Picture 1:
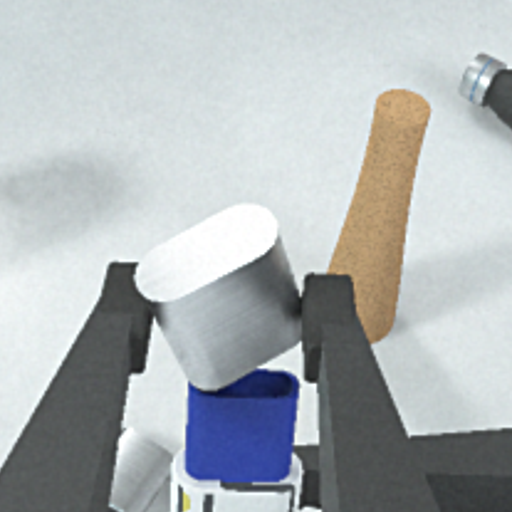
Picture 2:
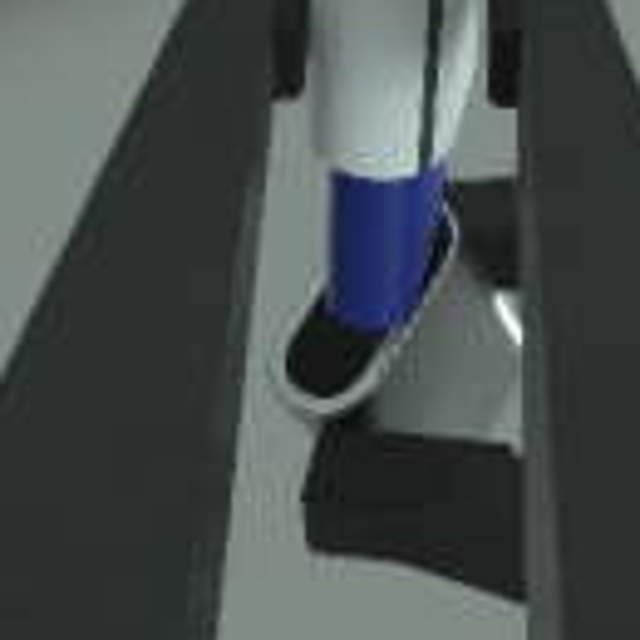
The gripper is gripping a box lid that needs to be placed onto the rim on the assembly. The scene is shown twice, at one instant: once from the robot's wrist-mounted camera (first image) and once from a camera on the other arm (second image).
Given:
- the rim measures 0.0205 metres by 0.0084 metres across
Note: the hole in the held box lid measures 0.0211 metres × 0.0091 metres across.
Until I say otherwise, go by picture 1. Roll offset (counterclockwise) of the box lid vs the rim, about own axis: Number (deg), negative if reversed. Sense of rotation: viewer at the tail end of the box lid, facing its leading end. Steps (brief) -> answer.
Across its leading end, its midline runs from [185, 376] to [304, 310]
Matched to the rim, that would run from [181, 355] to [311, 330]
So it's rolled about 22° counterclockwise
=> 22
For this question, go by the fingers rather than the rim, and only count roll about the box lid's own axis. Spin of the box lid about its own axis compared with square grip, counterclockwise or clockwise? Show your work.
Across its leading end, its midline runs from [185, 376] to [304, 310]
Square in the fingers, that would run from [181, 351] to [312, 334]
So it's rolled about 27° counterclockwise
=> counterclockwise
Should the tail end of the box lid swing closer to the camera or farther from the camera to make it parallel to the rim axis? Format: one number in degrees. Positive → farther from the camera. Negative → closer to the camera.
19
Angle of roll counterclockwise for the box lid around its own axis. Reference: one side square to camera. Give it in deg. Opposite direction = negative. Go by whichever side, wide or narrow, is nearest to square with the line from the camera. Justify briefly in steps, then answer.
Across its leading end, its midline runs from [185, 376] to [304, 310]
Square to the camera, that would run from [183, 371] to [307, 314]
So it's rolled about 5° counterclockwise
=> 5
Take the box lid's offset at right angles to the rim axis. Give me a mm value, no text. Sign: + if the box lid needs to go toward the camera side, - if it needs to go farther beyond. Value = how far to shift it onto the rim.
2.0
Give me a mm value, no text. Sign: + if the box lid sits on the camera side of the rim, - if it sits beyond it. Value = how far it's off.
-2.0
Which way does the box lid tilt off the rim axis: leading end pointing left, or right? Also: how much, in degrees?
17 degrees right
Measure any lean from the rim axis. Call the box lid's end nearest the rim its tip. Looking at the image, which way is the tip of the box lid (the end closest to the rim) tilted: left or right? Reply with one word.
right
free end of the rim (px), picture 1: [244, 383]
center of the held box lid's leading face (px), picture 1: [246, 343]
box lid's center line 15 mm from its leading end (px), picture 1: [224, 293]
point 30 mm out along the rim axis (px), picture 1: [255, 242]
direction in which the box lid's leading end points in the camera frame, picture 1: [0.21, 0.71, 0.67]
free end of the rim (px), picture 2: [386, 246]
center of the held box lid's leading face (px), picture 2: [363, 297]
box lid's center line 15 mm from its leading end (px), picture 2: [409, 365]
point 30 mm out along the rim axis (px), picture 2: [373, 457]
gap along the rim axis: 7.5 mm
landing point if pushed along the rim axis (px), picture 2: [365, 242]
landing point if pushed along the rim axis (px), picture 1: [243, 375]
